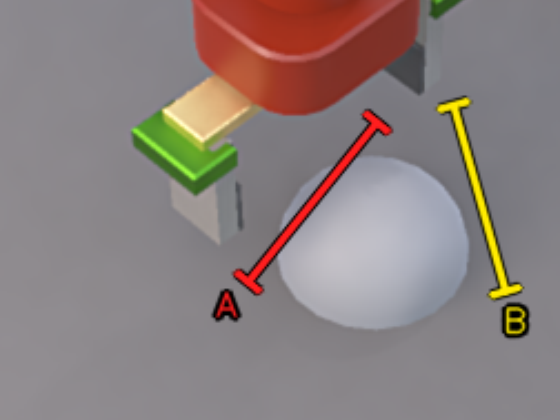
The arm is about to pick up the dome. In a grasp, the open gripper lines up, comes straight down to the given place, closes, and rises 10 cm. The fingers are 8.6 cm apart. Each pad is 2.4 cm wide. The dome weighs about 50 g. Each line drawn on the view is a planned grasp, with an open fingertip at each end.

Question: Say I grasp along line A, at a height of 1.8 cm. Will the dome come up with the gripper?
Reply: No.
